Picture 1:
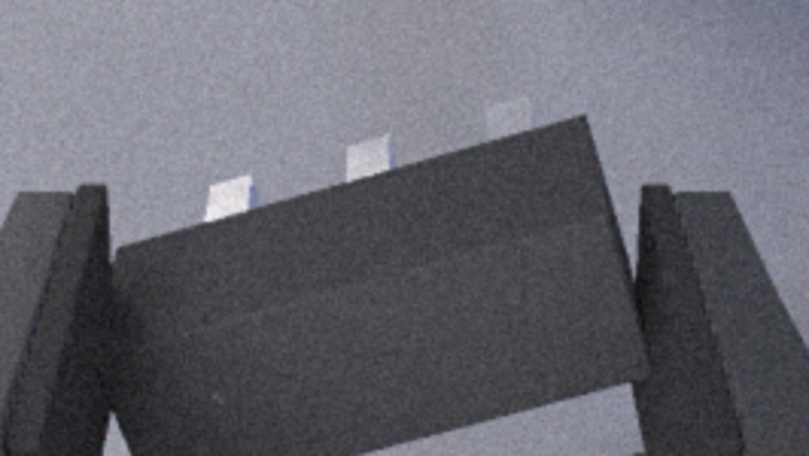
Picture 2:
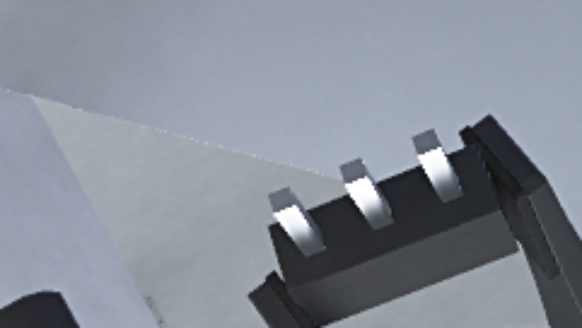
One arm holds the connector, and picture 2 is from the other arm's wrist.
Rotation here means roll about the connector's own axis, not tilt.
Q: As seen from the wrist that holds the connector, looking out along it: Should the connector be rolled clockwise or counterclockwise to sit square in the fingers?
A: clockwise
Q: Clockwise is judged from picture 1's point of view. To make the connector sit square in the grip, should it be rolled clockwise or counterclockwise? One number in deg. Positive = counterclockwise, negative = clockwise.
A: -17
